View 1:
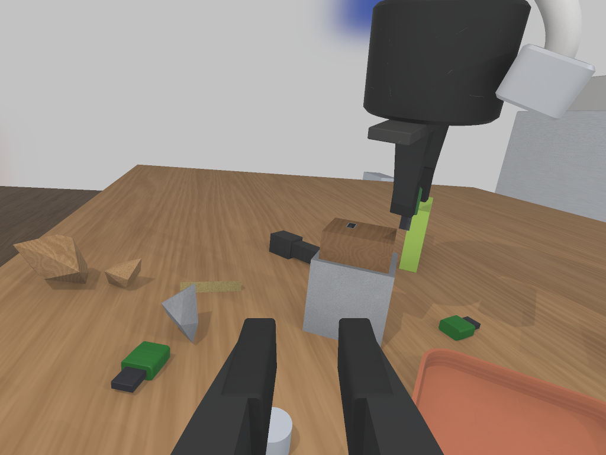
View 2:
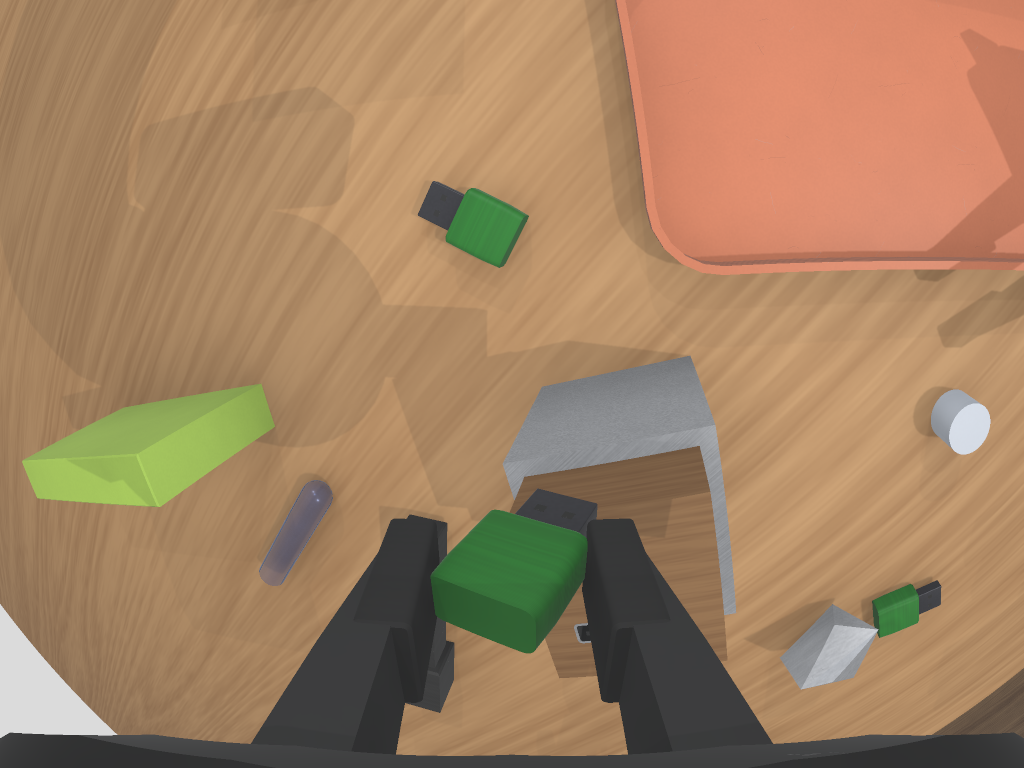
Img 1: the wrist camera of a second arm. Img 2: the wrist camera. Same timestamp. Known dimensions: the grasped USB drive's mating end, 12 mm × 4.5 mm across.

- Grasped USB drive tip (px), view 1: (404, 229)
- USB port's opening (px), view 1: (351, 225)
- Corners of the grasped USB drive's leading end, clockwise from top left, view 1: (398, 228), (405, 229), (409, 230), (403, 229)
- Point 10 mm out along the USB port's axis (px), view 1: (353, 212)
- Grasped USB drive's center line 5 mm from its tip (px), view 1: (405, 222)
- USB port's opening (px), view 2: (606, 631)
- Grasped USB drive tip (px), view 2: (566, 505)
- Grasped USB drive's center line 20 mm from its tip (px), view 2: (515, 570)
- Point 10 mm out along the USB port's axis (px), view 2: (602, 663)
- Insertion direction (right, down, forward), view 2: [0.22, -0.32, 0.92]
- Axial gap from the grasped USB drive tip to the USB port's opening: 4 mm
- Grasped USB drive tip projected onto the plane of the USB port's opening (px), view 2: (569, 494)
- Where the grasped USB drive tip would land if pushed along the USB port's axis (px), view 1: (402, 235)

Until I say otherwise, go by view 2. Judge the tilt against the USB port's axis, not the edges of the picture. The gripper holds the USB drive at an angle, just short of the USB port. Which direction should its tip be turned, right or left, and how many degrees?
Left, 16 degrees

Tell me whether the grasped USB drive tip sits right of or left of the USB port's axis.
Left

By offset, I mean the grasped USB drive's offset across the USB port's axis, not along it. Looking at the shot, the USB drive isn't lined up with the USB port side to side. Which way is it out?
Left

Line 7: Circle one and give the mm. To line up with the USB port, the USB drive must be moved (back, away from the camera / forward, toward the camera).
Back, away from the camera, 35 mm

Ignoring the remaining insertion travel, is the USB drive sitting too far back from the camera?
No.

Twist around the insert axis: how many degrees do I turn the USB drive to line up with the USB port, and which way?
16°, counterclockwise

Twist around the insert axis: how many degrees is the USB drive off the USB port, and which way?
16°, clockwise

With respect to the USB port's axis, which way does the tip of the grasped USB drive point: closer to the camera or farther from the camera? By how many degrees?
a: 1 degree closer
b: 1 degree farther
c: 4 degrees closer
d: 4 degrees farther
c

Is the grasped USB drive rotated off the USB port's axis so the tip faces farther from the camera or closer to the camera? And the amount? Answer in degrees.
4 degrees closer

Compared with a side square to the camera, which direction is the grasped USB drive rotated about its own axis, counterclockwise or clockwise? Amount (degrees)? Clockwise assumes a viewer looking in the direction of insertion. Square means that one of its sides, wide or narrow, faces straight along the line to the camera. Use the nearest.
28 degrees counterclockwise

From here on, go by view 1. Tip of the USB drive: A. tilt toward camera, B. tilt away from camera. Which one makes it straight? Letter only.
B

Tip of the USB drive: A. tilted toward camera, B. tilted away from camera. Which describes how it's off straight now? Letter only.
A
